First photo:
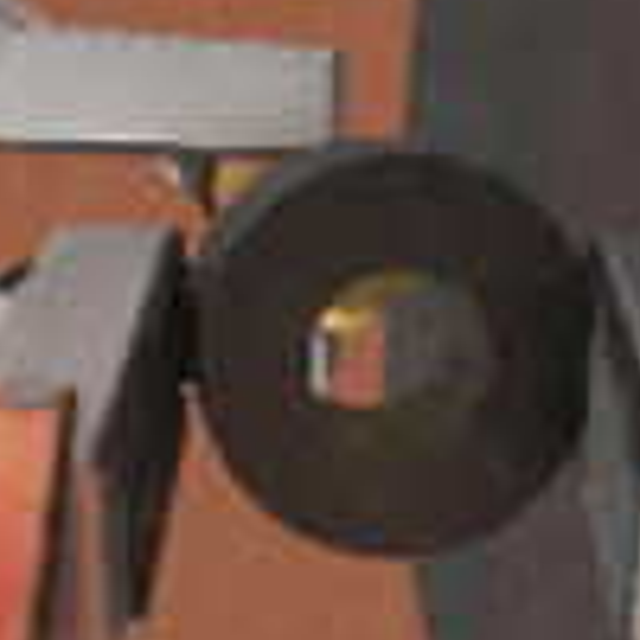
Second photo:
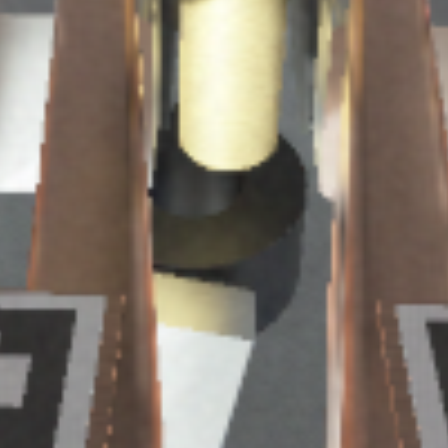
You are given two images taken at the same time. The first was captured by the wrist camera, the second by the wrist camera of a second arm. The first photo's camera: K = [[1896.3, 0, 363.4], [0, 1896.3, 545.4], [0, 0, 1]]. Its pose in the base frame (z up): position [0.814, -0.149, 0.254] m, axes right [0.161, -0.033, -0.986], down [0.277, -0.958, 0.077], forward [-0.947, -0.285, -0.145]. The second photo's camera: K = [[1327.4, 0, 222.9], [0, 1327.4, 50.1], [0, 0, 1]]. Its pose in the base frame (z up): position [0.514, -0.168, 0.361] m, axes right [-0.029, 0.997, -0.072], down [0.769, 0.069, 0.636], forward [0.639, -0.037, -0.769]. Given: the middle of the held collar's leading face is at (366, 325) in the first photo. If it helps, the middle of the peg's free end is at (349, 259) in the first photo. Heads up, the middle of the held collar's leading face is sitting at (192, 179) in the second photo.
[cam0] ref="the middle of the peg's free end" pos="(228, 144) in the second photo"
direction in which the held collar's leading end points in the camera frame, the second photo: [0.03, -0.77, -0.64]
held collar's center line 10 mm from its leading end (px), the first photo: (385, 345)
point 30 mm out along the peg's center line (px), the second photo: (221, 286)
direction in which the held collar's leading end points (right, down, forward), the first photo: [-0.16, -0.28, 0.95]
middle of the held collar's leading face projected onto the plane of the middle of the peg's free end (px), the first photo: (352, 312)
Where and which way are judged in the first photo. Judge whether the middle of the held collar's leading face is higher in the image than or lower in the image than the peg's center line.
lower
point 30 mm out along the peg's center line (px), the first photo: (410, 311)
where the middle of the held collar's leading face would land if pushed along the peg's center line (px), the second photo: (193, 141)
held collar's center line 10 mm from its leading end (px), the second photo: (191, 227)
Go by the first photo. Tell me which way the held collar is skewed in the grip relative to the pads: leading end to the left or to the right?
left
